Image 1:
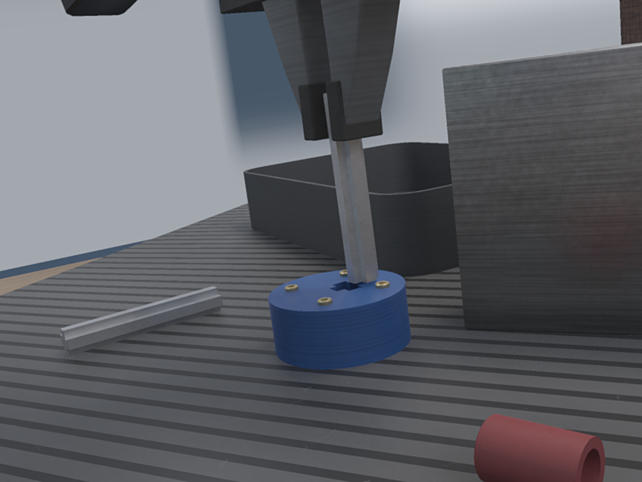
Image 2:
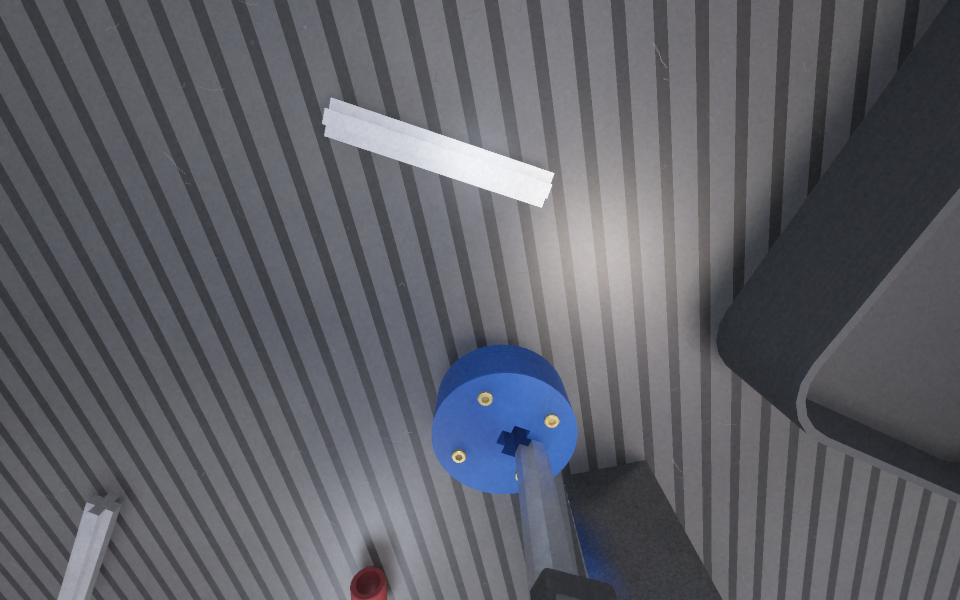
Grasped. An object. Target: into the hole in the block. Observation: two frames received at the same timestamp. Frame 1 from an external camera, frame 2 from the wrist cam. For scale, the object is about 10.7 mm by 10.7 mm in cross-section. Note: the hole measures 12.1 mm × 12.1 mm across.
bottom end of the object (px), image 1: (363, 279)
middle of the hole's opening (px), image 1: (347, 285)
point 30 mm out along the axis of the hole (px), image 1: (337, 205)
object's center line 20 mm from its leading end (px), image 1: (356, 226)
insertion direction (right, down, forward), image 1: [0.13, 0.97, 0.21]
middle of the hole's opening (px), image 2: (515, 441)
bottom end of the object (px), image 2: (531, 452)
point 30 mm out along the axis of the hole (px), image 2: (524, 515)
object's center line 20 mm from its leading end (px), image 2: (538, 499)
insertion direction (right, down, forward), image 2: [0.00, -0.34, 0.94]
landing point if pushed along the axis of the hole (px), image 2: (531, 450)
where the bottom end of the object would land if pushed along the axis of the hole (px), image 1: (364, 282)

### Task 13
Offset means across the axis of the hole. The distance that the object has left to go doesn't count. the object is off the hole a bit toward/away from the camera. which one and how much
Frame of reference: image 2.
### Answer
away, 4.5 mm

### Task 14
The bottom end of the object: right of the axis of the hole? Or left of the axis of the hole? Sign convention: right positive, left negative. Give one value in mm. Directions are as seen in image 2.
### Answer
4.9

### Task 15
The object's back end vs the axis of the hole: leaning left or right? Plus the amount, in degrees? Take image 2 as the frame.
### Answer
0.7° left

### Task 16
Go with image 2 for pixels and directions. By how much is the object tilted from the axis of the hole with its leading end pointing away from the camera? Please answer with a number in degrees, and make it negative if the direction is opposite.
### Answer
0.4

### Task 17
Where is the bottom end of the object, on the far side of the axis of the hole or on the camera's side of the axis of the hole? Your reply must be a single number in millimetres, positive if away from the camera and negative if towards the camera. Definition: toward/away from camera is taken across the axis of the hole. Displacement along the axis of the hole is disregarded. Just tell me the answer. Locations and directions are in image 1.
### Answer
2.1
